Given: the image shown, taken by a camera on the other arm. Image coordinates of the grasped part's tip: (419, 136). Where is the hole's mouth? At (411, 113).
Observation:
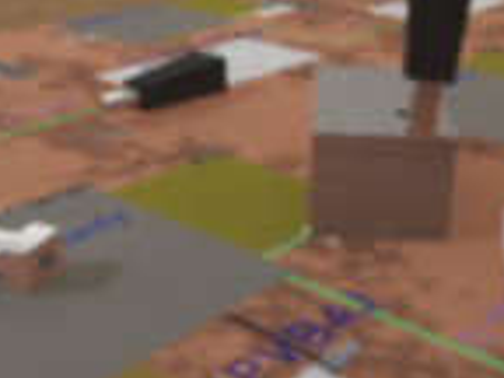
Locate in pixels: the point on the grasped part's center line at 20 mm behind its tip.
(428, 70)

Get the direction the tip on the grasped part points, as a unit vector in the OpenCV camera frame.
[-0.09, 0.95, 0.31]

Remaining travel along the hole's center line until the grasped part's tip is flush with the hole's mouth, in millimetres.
1 mm

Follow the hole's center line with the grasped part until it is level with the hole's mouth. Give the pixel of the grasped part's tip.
(419, 139)

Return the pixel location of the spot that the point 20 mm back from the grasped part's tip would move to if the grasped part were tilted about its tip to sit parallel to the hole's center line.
(425, 71)

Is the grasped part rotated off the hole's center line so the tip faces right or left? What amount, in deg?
3° left

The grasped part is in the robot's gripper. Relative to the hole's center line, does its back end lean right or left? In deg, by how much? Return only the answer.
3° right

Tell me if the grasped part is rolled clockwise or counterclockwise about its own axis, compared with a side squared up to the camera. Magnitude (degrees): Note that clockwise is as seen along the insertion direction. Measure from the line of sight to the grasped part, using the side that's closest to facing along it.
Can't tell exactly from this view: somewhere between 29° clockwise and 25° counterclockwise. A closer look or another angle would help.

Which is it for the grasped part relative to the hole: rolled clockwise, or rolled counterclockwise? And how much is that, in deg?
Unclear from this view: somewhere between 35° clockwise and 19° counterclockwise. A closer look or another angle would help.

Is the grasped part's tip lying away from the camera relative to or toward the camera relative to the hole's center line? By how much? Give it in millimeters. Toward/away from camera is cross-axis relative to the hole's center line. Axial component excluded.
Unclear from this view: somewhere between 32 mm toward and 17 mm toward. I'd look again from closer, or from another side.
